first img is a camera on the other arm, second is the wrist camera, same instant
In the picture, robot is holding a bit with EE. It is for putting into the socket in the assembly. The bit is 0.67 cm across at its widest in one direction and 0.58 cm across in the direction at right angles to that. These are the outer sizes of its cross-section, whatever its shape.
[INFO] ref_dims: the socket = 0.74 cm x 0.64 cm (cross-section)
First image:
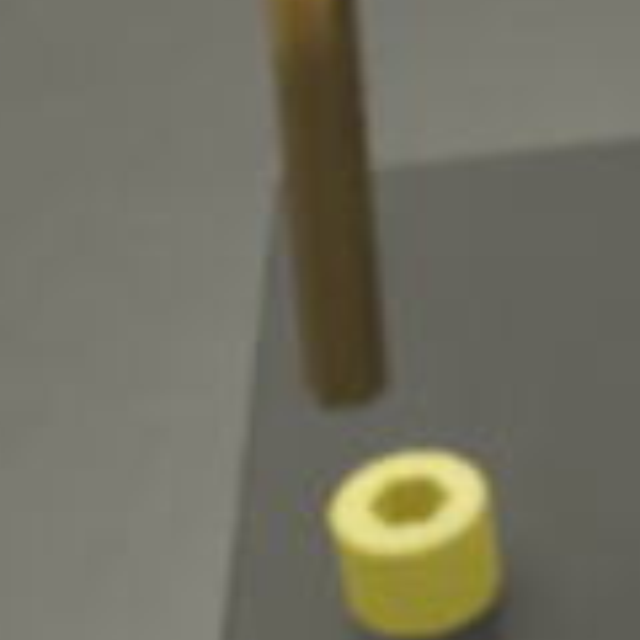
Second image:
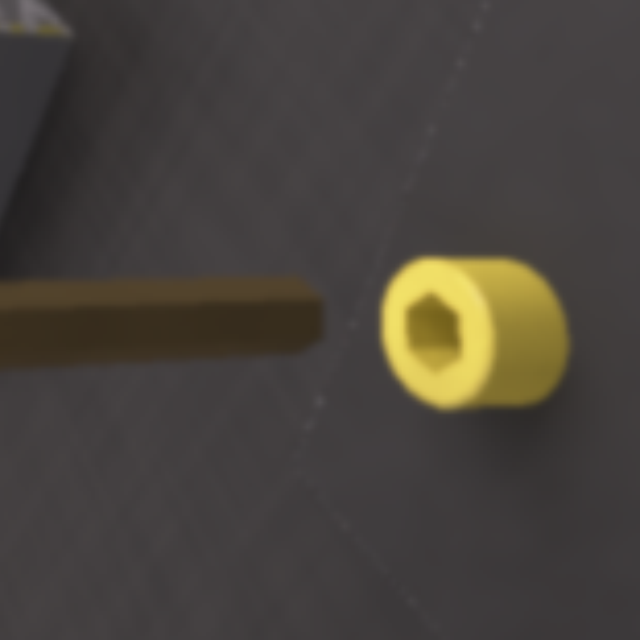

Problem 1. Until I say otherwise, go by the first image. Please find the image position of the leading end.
(347, 391)

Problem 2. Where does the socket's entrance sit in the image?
(408, 500)

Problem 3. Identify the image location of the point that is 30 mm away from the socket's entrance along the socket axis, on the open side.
(350, 204)

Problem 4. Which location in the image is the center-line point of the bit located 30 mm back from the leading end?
(318, 69)

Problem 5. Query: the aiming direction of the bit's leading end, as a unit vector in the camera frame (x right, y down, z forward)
[0.00, 0.88, 0.48]

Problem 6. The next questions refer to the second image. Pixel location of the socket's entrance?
(432, 332)

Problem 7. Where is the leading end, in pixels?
(301, 314)

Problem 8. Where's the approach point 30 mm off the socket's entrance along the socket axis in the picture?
(155, 336)

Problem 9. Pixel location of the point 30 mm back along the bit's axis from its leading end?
(28, 325)

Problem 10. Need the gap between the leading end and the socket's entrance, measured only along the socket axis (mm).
12.2 mm

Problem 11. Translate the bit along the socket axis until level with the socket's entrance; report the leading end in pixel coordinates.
(408, 313)

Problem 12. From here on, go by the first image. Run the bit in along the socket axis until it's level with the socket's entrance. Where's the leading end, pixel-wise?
(371, 507)

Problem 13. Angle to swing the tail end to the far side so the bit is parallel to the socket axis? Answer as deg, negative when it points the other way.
-1

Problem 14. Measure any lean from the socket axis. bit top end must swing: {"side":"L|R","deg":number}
{"side":"L","deg":5}

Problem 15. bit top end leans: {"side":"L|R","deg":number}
{"side":"R","deg":5}

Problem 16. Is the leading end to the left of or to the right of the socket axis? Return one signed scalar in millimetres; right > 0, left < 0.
-3.1

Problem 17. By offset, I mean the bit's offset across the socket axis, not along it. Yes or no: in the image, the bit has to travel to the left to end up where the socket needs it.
No

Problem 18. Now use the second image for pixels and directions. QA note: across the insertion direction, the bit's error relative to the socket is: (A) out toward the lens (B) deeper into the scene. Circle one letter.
B

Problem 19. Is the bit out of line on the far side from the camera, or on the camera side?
On the far side from the camera, 2.7 mm.
